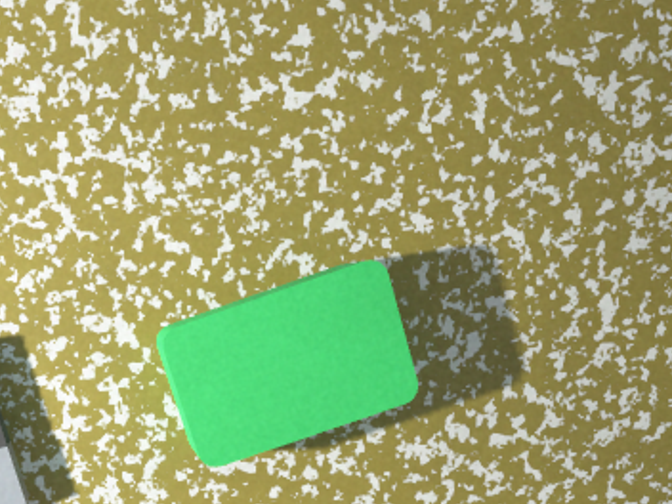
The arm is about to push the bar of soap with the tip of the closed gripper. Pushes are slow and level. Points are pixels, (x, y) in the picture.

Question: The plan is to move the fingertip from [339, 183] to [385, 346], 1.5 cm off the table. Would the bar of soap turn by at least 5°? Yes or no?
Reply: Yes
